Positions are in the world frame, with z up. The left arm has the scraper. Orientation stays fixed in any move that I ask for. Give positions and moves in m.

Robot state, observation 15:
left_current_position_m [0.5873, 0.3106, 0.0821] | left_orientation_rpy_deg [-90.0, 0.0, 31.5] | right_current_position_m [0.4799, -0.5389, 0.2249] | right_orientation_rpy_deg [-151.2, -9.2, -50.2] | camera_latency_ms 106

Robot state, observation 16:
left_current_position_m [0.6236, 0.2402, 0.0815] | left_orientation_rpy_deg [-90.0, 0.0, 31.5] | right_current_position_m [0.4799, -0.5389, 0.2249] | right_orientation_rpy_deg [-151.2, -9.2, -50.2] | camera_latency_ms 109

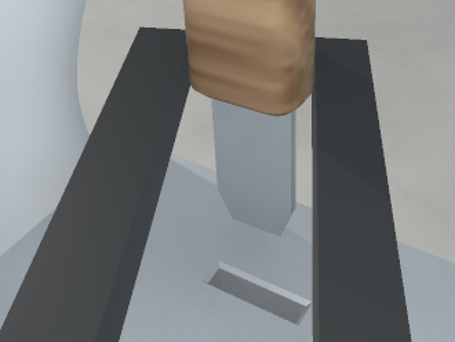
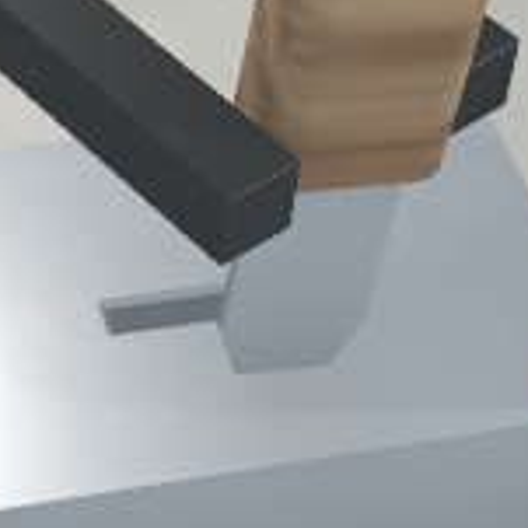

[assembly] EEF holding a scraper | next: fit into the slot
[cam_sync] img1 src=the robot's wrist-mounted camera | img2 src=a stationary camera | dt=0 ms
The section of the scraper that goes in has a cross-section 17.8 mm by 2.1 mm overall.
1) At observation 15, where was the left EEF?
[0.5873, 0.3106, 0.0821]
